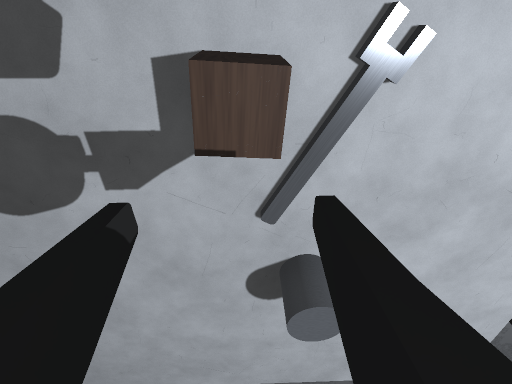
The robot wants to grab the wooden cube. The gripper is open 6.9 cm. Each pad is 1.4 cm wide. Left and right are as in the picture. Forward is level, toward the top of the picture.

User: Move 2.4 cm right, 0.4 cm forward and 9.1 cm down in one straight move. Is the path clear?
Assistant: No.
